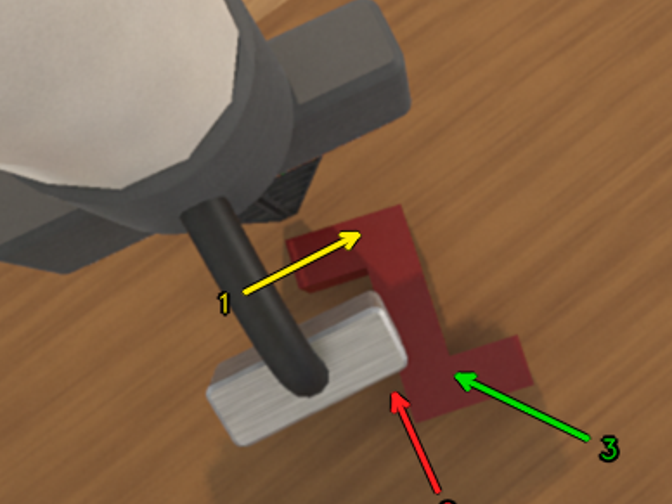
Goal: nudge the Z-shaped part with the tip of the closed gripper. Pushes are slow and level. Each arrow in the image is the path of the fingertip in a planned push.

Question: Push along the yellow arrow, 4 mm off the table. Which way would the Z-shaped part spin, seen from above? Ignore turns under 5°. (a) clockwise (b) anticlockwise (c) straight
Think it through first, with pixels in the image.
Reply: The push goes from [245, 292] to [357, 234].
In the image, it goes mostly right.
The center of mass is at [409, 313].
The push's line passes above the center of mass.
Pushing right, above the center of mass, turns it clockwise.
Answer: a
